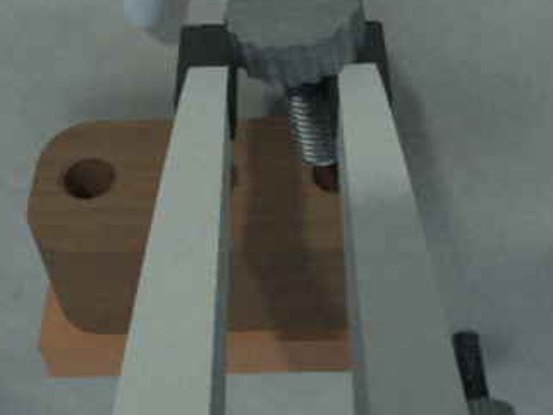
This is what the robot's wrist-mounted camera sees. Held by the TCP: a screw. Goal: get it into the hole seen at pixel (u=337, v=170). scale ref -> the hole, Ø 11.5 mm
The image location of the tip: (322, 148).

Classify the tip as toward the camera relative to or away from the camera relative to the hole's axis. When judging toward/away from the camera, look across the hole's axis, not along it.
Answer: toward
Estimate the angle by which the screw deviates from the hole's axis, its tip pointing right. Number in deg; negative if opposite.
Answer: 10
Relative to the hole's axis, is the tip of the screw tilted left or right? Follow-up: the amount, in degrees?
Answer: right, 10°
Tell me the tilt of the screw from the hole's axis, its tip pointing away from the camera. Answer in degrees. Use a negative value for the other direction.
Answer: -5
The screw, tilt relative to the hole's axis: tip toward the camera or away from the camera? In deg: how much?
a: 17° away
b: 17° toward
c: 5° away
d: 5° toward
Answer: d
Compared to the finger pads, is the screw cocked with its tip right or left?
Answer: right
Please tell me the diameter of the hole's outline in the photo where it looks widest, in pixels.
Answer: 51 px
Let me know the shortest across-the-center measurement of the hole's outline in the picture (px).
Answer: 41 px
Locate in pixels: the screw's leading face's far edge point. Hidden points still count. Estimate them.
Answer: (323, 131)
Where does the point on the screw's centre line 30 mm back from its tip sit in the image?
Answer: (297, 29)
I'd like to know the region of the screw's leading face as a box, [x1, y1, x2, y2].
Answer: [298, 131, 346, 166]
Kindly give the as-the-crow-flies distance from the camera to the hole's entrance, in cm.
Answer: 20.3 cm
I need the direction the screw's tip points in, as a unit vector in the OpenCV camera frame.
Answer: [0.18, 0.76, 0.63]
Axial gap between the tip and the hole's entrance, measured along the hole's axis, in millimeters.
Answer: 22.7 mm
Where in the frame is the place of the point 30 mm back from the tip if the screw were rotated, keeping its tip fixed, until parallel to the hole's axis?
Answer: (325, 39)
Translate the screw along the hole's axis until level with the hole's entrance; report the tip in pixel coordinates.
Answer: (320, 215)
